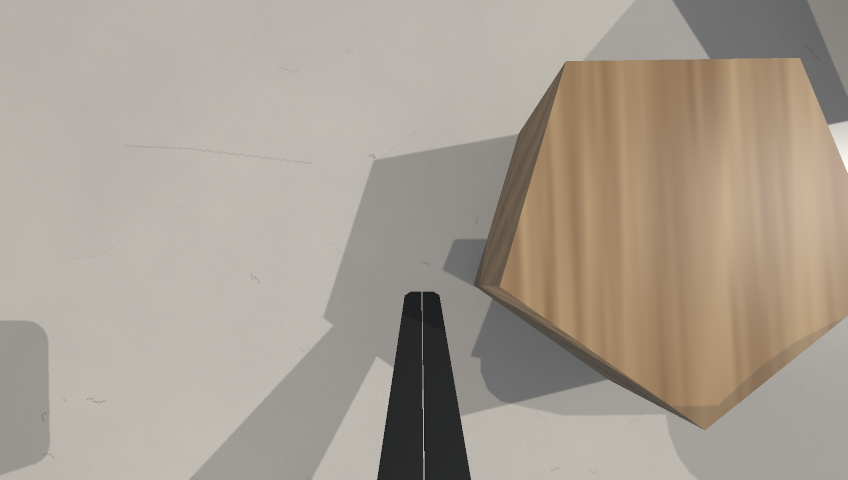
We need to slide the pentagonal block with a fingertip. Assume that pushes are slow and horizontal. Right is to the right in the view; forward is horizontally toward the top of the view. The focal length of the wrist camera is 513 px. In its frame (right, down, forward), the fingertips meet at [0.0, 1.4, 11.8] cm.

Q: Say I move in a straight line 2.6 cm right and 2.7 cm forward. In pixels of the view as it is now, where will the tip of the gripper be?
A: [532, 181]

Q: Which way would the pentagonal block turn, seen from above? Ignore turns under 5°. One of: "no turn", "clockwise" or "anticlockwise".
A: clockwise

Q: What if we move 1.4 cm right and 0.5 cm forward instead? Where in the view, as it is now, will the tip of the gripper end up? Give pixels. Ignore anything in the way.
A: [481, 279]
